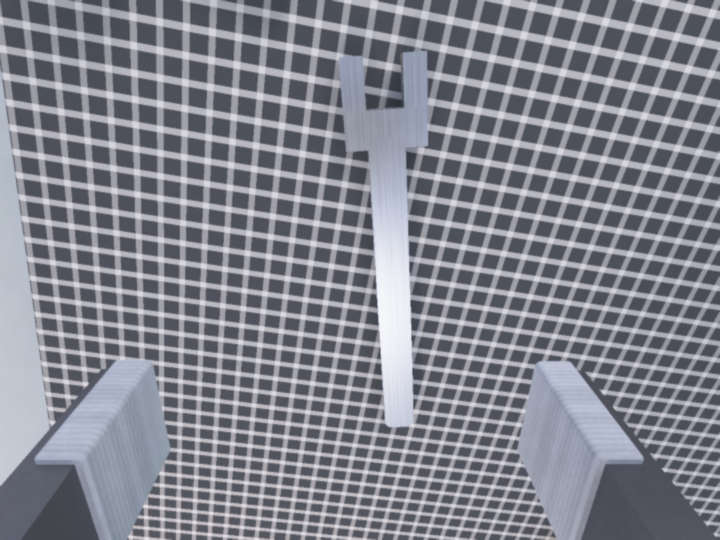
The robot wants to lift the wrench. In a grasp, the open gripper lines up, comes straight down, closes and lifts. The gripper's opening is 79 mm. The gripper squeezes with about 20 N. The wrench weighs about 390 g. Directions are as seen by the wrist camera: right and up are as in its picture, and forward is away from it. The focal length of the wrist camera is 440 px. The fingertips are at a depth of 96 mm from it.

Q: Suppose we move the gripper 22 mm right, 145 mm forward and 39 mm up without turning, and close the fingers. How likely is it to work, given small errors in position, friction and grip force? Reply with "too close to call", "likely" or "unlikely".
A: too close to call

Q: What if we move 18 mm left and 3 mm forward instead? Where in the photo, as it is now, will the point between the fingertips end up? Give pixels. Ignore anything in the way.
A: (267, 403)

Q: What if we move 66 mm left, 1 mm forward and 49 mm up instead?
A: (49, 183)

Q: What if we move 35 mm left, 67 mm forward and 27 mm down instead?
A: (257, 425)

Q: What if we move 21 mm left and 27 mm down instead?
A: (249, 532)

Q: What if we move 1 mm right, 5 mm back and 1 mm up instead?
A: (351, 409)

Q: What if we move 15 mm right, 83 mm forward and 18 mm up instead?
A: (389, 299)

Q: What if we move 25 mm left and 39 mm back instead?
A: (139, 503)
